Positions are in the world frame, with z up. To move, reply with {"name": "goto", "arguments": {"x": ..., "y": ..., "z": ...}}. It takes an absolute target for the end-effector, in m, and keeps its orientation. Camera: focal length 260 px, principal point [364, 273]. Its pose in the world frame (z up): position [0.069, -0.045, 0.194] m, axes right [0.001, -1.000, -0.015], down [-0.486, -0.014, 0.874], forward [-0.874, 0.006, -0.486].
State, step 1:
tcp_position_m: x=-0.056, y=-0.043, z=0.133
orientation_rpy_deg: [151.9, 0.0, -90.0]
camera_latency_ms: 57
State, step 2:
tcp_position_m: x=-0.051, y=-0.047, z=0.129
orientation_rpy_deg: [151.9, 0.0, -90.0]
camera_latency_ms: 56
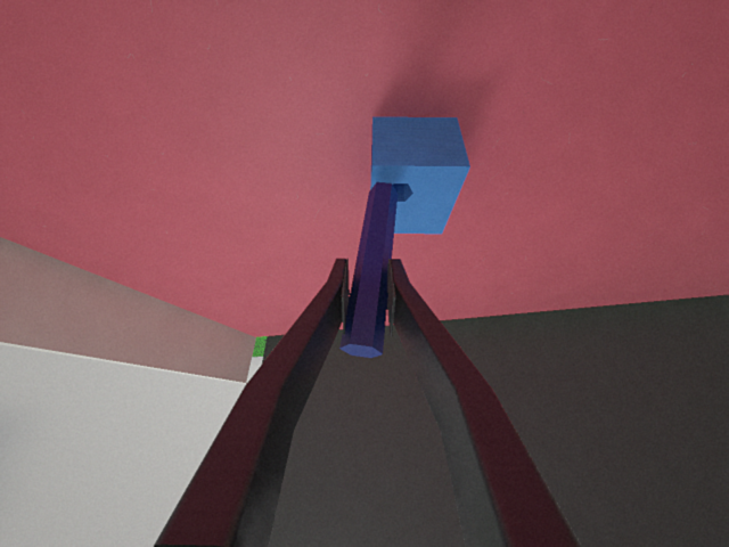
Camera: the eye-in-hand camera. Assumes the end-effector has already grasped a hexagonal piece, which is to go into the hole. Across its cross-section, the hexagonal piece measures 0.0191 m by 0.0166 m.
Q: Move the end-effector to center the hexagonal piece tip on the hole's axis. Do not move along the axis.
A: {"name": "goto", "arguments": {"x": -0.061, "y": -0.059, "z": 0.129}}

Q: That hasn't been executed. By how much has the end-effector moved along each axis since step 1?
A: x=0.005, y=-0.004, z=-0.004
